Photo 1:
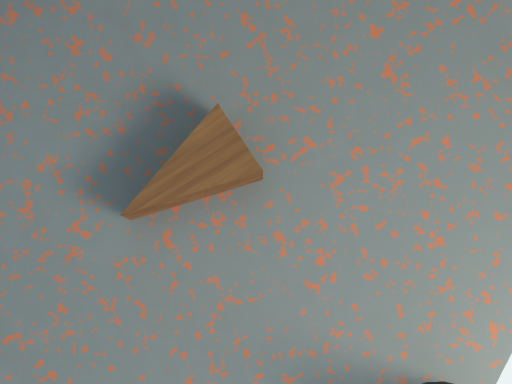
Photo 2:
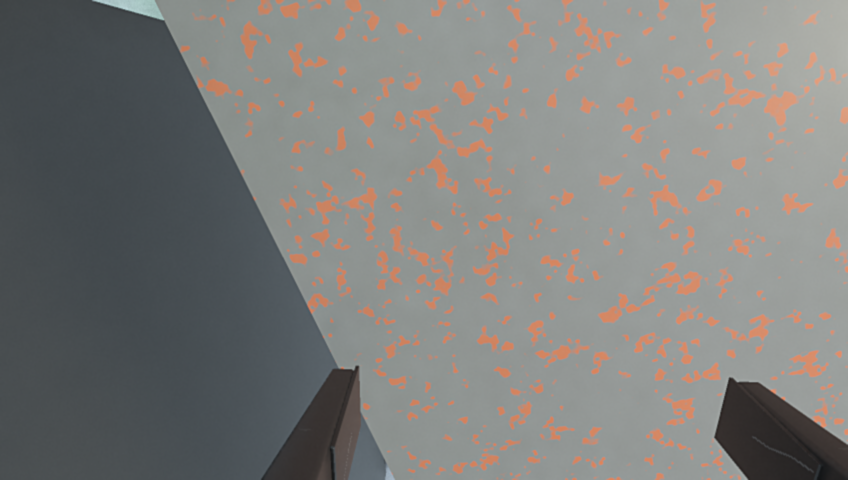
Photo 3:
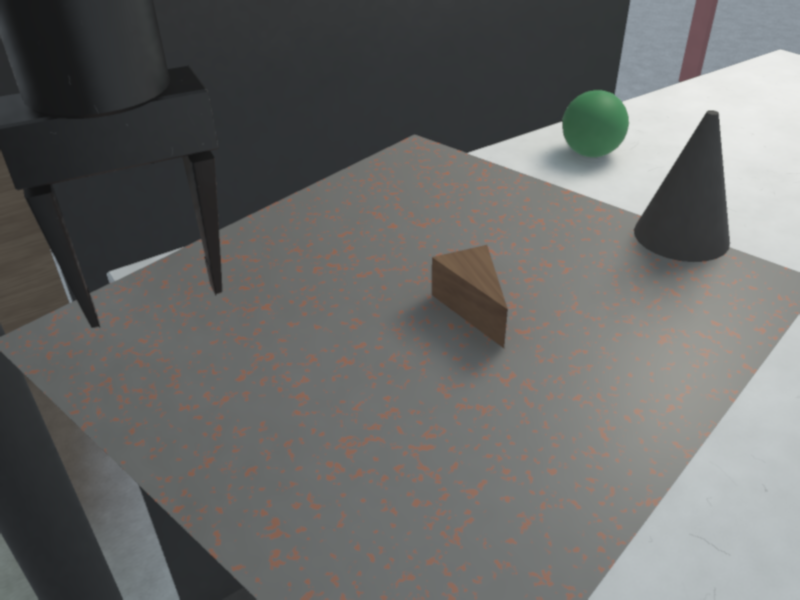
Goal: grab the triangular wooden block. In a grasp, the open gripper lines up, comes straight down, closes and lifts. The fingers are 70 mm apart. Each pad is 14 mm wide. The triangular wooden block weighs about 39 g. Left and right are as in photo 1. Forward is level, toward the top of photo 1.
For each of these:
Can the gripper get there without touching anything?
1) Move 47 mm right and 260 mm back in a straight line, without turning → Yes.
